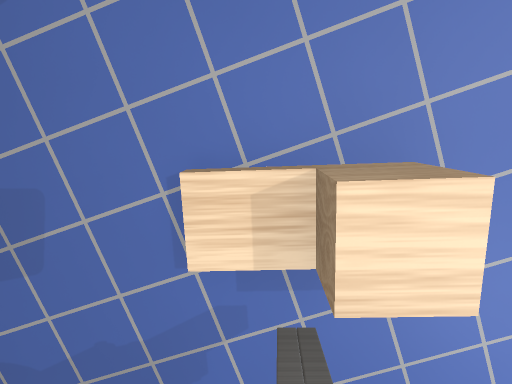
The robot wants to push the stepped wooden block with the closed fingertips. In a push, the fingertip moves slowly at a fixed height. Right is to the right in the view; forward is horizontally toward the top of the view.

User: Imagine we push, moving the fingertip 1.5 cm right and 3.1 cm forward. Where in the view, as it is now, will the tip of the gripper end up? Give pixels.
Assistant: (344, 261)

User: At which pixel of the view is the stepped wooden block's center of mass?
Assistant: (344, 224)

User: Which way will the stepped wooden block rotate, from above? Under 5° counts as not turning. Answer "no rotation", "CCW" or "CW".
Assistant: no rotation
